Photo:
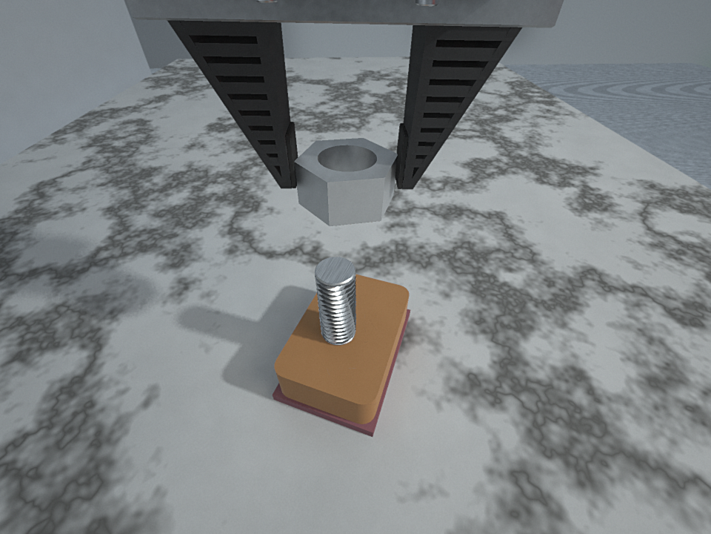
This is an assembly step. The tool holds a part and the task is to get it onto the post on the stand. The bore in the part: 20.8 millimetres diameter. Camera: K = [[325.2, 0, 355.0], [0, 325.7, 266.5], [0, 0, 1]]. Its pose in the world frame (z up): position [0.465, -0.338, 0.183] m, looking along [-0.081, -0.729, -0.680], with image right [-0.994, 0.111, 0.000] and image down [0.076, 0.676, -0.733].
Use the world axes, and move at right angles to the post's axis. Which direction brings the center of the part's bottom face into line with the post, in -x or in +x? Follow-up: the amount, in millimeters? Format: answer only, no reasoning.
6.2 mm +x
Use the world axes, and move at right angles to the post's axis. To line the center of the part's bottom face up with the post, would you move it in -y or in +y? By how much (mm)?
2.5 mm -y
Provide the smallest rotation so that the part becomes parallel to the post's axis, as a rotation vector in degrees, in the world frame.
[1, 1, 0]
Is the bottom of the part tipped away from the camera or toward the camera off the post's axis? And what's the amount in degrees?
1° away
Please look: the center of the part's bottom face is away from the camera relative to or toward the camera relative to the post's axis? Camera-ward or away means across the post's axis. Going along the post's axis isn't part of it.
toward
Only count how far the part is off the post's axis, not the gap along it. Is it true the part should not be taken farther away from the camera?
No
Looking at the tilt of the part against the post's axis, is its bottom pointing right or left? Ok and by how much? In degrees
1° left
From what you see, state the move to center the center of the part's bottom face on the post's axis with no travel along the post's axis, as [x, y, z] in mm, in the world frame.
[6.2, -2.5, 0.0]
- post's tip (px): [335, 269]
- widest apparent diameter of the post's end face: 39 px
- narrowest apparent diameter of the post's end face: 26 px
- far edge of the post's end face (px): [334, 256]
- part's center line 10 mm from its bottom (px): [347, 176]
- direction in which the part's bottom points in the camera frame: [-0.02, 0.73, 0.69]
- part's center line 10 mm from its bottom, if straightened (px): [346, 175]
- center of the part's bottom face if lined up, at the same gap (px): [330, 197]
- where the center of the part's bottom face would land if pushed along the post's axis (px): [348, 272]
